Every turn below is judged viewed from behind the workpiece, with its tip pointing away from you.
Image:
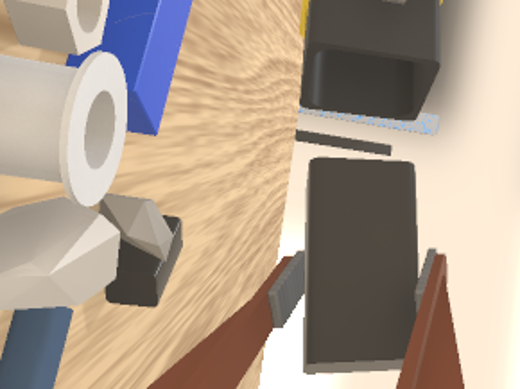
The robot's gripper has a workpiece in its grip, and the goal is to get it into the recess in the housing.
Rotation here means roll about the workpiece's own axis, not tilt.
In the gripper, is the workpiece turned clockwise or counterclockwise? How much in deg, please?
clockwise, 20 degrees
